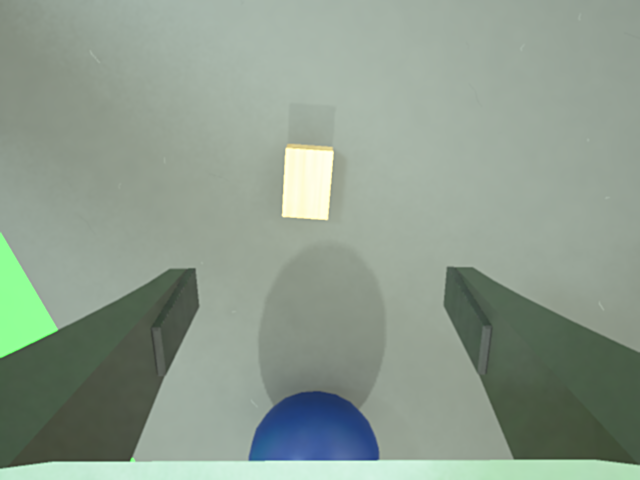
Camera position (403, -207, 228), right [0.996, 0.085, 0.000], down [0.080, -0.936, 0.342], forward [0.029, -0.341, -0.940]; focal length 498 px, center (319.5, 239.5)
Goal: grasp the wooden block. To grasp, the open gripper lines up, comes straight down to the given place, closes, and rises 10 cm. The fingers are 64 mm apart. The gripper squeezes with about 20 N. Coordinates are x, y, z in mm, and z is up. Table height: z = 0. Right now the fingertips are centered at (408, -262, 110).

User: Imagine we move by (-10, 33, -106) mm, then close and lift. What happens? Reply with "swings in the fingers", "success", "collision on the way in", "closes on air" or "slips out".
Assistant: closes on air

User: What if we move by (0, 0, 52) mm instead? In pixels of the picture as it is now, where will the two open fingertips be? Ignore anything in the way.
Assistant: (124, 425) and (519, 423)

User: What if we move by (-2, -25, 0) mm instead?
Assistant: (191, 367) and (422, 366)

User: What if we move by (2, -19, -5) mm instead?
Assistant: (210, 339) and (437, 338)

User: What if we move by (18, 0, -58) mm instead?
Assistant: (283, 223) and (455, 222)

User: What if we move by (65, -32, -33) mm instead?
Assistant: (407, 343) and (592, 342)

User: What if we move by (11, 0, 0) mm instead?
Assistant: (239, 290) and (485, 289)

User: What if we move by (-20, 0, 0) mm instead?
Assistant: (122, 281) and (369, 280)
